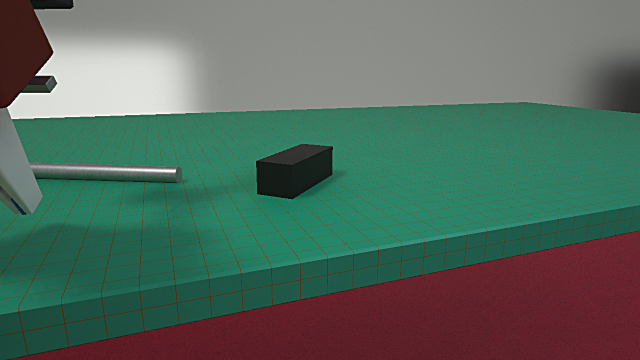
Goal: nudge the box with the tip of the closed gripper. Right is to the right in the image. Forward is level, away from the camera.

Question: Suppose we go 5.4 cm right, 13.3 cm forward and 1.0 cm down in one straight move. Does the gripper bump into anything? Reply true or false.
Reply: true
